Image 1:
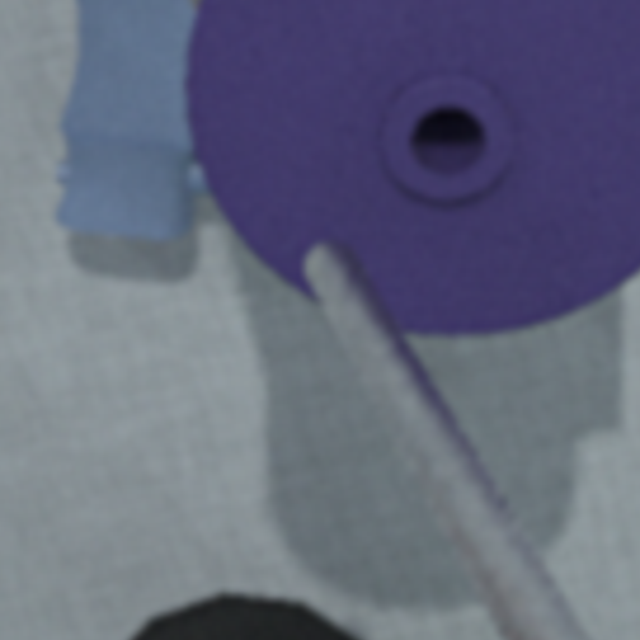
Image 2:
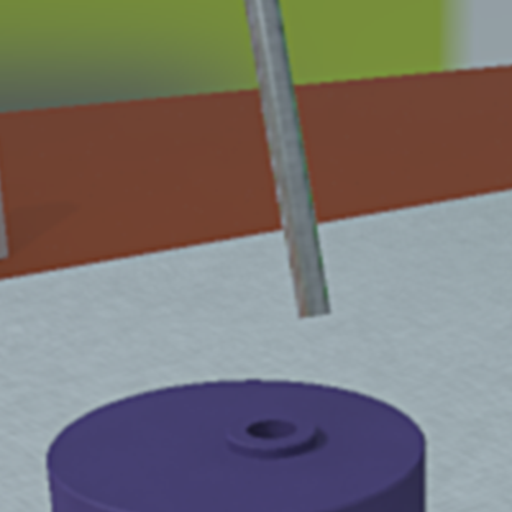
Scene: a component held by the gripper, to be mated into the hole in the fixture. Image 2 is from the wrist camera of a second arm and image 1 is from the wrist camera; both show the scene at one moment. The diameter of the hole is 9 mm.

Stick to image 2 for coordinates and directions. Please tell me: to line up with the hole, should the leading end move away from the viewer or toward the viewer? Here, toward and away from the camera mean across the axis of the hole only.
away
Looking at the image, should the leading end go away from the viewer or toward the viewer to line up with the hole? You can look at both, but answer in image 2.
away
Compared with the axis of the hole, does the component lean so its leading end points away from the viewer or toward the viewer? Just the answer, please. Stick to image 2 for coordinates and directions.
toward
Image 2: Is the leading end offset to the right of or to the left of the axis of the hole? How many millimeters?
right, 7.9 mm
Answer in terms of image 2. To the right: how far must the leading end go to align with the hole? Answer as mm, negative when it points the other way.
-7.9
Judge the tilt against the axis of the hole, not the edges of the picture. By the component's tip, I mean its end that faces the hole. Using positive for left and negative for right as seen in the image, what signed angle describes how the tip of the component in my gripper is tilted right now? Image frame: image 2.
-8°
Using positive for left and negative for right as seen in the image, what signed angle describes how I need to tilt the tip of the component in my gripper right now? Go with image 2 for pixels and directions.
8°
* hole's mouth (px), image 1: (448, 140)
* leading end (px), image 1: (331, 265)
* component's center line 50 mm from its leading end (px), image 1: (481, 527)
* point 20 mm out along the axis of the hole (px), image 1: (454, 215)
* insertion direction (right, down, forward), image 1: [-0.11, -0.31, 0.94]
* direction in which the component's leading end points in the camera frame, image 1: [-0.37, -0.26, 0.89]
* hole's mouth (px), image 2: (271, 429)
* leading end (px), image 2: (314, 315)
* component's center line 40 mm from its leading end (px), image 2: (273, 67)
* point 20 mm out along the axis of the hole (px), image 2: (267, 322)
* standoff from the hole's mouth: 24.6 mm
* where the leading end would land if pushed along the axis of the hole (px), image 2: (318, 451)
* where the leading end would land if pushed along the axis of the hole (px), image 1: (337, 167)
